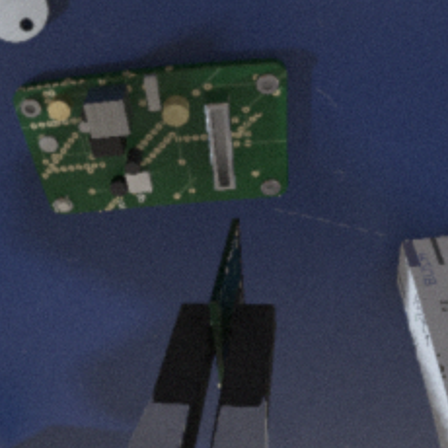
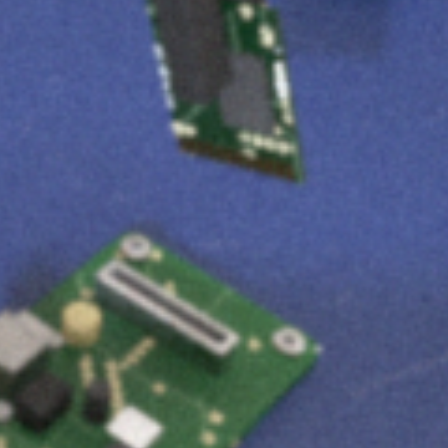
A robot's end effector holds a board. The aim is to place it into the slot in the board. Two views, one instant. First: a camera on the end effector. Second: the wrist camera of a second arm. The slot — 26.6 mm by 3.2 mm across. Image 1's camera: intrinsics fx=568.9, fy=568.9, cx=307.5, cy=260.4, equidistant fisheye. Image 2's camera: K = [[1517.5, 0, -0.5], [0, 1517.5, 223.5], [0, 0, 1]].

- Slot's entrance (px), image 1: [220, 150]
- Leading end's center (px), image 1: [239, 265]
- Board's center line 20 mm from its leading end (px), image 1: [228, 315]
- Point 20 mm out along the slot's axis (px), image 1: [221, 198]
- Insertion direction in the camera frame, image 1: [-0.12, -0.74, 0.66]
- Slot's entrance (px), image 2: [167, 304]
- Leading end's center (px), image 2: [241, 166]
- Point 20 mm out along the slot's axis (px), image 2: [182, 226]
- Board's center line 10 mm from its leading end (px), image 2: [232, 118]
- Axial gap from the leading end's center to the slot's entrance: 36.3 mm
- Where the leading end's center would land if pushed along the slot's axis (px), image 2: [208, 313]
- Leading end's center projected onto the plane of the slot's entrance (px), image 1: [235, 168]
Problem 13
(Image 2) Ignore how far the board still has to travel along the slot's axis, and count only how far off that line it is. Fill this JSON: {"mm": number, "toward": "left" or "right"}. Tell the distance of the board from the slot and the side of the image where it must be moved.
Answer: {"mm": 7.8, "toward": "left"}
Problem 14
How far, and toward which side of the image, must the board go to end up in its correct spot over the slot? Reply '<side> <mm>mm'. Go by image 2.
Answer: left 7.8mm
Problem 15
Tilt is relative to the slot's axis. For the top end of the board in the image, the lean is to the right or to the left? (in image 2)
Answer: left
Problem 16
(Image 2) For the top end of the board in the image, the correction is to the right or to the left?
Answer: right
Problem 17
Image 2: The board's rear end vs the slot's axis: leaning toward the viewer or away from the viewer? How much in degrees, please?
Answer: 1° away
